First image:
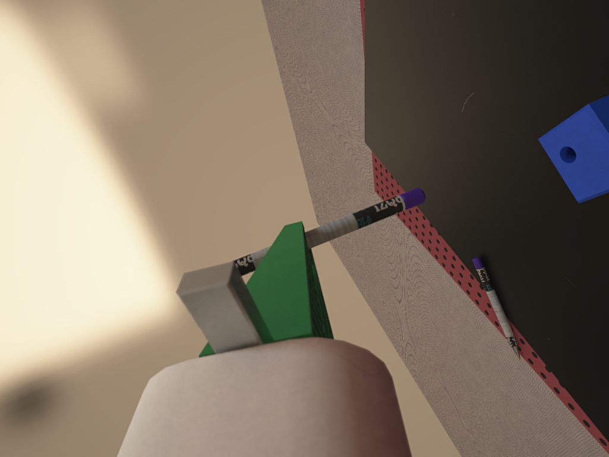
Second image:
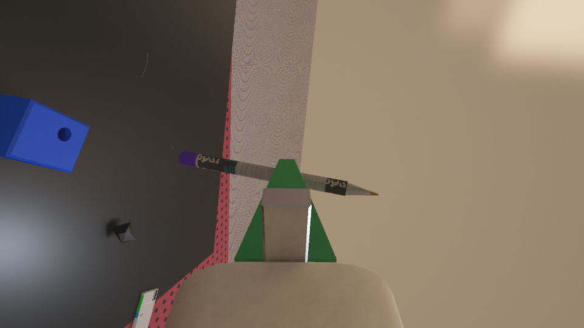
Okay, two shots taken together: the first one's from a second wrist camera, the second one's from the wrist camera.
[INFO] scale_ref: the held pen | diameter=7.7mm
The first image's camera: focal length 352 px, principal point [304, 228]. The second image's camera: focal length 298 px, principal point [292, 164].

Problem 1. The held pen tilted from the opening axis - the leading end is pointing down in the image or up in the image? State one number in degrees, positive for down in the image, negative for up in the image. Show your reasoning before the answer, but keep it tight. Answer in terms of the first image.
Leading end at [422, 194]
50 mm back along its center line: [323, 234]
If it were straight, that would be at [324, 236]
The difference has a component of 2.8 px up in the image
At about 2.23 px/mm, that's 2.8 / 2.23 = 1.3 mm
Its rear end leans asin(1.3 / 50) = 1° that way, so its leading end points down in the image
Final answer: 1

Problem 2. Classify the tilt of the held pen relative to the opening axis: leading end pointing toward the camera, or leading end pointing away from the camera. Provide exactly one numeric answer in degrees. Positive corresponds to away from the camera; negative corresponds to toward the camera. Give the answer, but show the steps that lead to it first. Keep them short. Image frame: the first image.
If it were straight, the held pen would be seen about 64° from end-on
It's seen about 65° from end-on
Its rear end leans 65 - 64 = 1° away from the camera, so its leading end points toward the camera
Final answer: -1

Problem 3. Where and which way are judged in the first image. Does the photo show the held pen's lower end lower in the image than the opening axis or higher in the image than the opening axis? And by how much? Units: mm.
10.1 mm higher

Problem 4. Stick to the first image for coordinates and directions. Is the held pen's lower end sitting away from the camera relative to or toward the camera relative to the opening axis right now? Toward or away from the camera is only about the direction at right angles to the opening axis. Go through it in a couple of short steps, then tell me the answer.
The first image: leading end at [422, 194], opening at [567, 154]
The second image: leading end at [182, 157], opening at [64, 134]
Let g be the gap along the axis, d the offset away from the first image's camera, and s the offset downward in the first image
s ≈ -10.1 mm
In the first image it looks 54.4 mm out along the axis: 0.72 g + 0.69 d + 0.02 s = 54.4
In the second image it looks 0.2 mm across the axis (down is positive): -0.96 d - 0.29 s = 0.2
Solving: g = 73.1 mm, d = 2.8 mm
Final answer: away
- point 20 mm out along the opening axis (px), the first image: [532, 170]
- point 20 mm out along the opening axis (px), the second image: [91, 139]
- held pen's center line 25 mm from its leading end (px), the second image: [222, 165]
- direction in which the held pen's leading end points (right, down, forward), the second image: [-0.96, -0.17, 0.21]
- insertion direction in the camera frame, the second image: [-0.96, -0.17, 0.23]
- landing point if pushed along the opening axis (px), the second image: [80, 137]
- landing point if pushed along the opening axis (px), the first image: [553, 138]

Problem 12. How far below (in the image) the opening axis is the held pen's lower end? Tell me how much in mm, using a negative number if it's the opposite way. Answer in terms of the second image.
0.2

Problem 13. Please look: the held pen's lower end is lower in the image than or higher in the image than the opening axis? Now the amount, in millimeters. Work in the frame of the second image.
0.2 mm lower
